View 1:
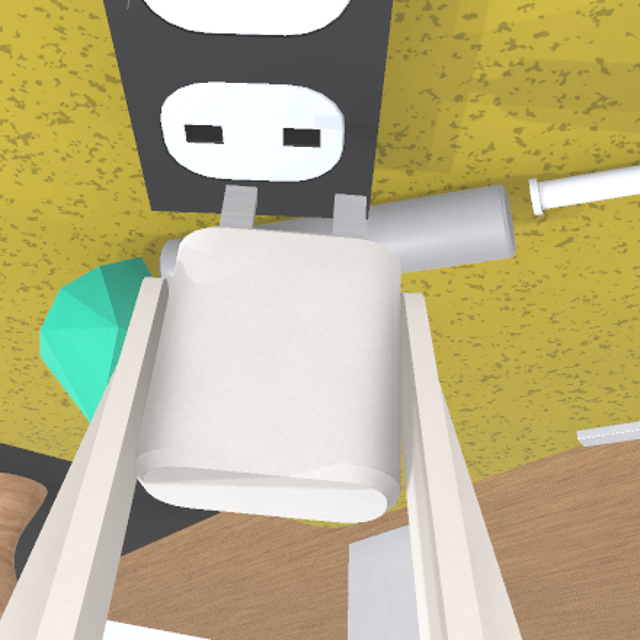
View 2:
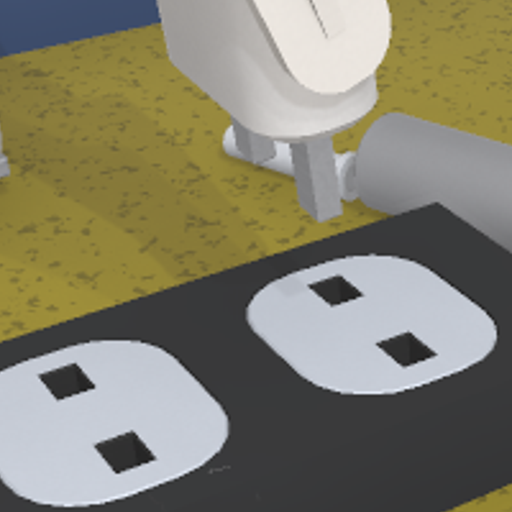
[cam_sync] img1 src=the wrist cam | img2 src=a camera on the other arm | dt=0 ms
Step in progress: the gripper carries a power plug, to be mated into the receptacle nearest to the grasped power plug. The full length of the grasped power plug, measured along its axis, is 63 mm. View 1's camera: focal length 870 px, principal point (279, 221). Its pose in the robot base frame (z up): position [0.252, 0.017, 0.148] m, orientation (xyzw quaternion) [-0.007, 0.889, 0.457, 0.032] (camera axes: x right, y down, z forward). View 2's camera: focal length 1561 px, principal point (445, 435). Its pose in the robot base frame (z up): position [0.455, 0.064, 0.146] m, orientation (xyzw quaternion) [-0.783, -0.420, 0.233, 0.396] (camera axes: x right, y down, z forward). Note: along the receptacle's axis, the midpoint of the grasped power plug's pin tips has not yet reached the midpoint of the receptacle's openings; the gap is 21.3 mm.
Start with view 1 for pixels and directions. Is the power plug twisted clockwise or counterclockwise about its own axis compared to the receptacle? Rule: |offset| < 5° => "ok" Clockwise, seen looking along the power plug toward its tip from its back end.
ok
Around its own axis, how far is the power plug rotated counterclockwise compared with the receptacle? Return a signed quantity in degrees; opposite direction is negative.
-2
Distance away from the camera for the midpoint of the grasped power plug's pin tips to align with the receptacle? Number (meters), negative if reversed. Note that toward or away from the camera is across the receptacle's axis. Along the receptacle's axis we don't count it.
0.007
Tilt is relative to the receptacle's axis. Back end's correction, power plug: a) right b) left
a
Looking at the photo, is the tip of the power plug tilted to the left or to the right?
To the right.
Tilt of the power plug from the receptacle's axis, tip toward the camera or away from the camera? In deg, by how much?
Away, 4°
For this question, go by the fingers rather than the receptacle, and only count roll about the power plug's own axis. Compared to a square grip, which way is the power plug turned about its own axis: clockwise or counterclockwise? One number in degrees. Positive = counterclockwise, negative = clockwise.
1
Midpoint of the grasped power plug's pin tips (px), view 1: (296, 195)
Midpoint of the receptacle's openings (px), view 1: (252, 136)
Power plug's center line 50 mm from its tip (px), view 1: (272, 418)
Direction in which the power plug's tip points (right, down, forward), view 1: [0.09, -0.76, 0.64]
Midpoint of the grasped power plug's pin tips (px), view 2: (288, 182)
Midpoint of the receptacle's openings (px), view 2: (369, 318)
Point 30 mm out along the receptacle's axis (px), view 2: (357, 142)
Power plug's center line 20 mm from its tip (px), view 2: (267, 61)
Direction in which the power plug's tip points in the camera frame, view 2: [0.09, 0.77, 0.63]
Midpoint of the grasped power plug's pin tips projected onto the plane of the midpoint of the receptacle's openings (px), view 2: (300, 303)
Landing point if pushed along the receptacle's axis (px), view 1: (301, 117)
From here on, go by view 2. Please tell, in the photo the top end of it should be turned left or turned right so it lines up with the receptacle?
right
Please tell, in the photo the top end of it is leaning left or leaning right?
left
